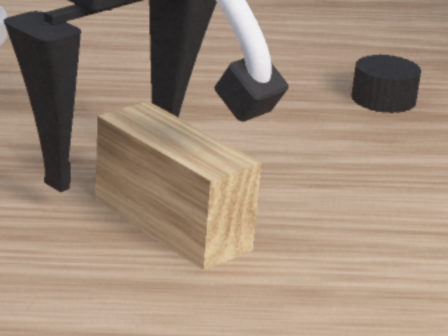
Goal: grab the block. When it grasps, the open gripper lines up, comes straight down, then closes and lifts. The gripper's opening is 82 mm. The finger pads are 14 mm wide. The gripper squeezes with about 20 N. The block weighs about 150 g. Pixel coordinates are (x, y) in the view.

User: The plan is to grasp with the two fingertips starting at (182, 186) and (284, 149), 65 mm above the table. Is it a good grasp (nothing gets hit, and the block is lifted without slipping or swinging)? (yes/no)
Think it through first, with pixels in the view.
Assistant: Way in: clear.
Between the pads: nothing. They close 4 mm short of it.
Answer: no
